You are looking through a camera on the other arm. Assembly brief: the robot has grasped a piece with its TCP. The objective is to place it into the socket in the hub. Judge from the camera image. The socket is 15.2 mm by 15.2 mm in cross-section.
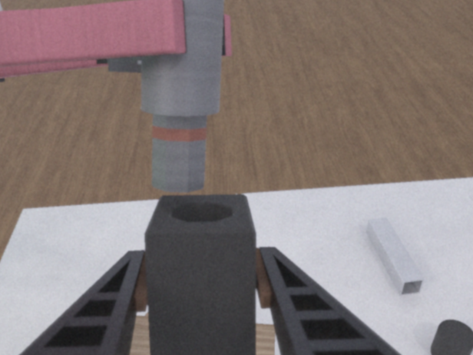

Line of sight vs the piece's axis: 75 degrees
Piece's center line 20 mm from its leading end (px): (180, 108)
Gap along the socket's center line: 5.2 mm
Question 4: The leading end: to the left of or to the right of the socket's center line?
Left
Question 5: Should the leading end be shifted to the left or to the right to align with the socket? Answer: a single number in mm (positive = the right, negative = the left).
+5.7
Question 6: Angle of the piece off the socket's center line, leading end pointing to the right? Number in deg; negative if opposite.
-3
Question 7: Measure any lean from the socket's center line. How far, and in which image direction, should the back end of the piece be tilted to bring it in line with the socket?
3° to the left
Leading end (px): (178, 185)
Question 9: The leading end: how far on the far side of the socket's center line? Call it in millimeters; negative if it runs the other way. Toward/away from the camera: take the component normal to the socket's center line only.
+6.3
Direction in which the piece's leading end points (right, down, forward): [-0.04, 0.98, 0.21]
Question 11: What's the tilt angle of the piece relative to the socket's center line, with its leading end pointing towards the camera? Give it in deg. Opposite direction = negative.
-1
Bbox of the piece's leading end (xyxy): [153, 179, 202, 192]
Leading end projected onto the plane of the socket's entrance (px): (179, 204)
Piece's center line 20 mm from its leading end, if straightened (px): (176, 107)
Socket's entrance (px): (201, 211)
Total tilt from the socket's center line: 3 degrees
